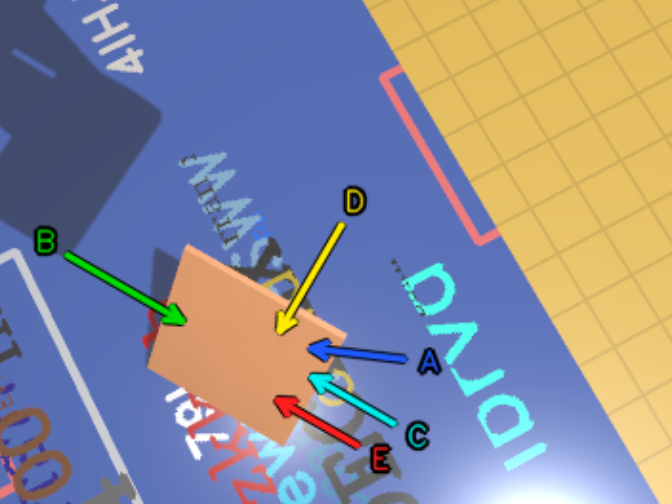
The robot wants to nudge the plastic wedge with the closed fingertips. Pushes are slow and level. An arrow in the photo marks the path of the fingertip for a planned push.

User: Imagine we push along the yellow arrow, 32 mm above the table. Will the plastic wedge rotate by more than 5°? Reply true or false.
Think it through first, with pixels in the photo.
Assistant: The push goes from (341, 225) to (280, 330).
In the photo, it goes mostly down.
The center of mass is at (249, 340). Projected to the push's height, it's at (245, 333).
The push's line passes right of the center of mass.
Pushing down, right of the center of mass, turns it clockwise.
Answer: true
